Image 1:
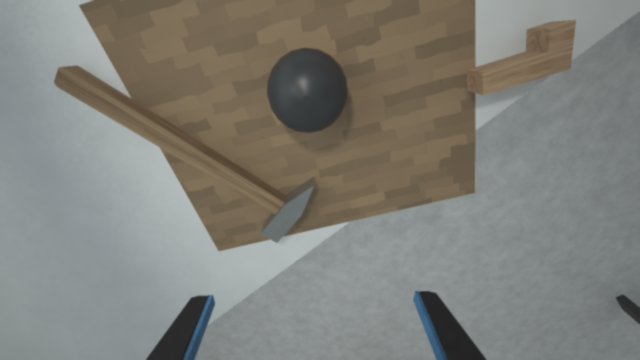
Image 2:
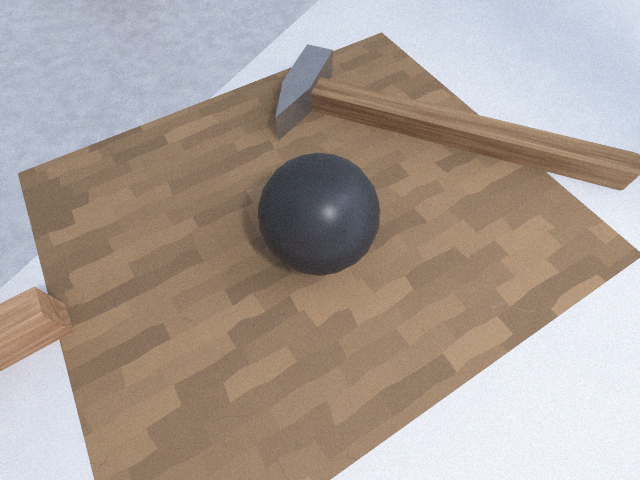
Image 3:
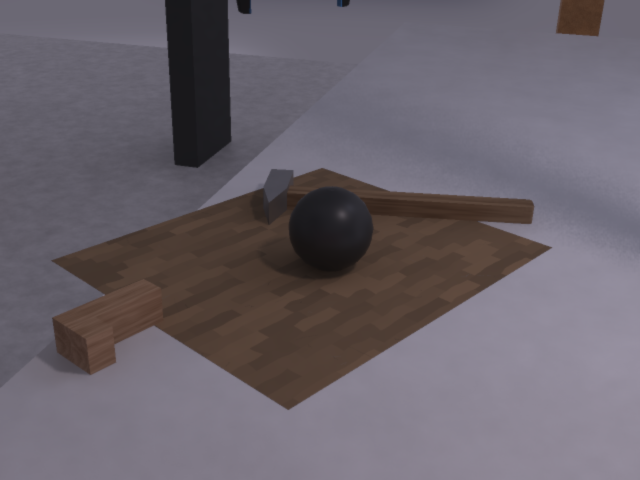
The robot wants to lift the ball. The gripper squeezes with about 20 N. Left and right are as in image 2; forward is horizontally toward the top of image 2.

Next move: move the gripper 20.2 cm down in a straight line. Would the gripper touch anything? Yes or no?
No
